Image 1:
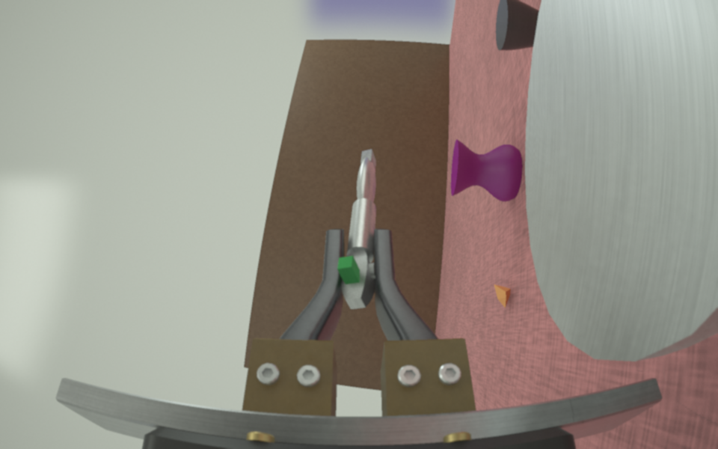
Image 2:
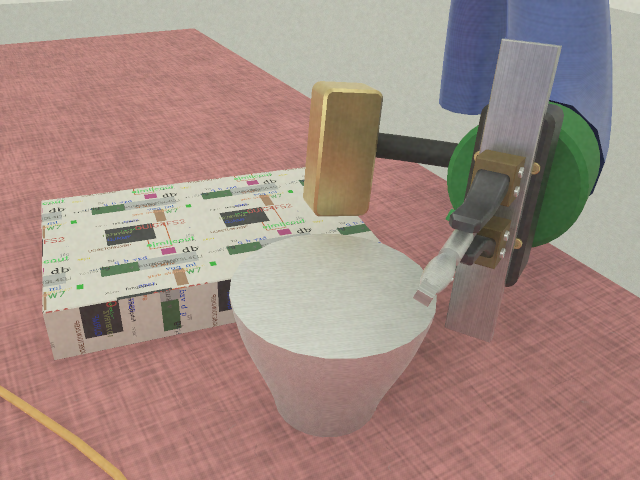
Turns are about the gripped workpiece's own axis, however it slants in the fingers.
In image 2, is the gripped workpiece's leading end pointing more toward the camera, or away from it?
Toward
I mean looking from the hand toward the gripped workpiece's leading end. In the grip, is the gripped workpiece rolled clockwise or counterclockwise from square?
Counterclockwise
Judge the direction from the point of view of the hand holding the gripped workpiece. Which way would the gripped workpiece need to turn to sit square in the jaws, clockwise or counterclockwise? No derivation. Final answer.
Clockwise
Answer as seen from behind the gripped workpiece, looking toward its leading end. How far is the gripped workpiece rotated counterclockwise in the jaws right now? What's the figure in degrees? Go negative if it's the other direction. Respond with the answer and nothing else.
+18
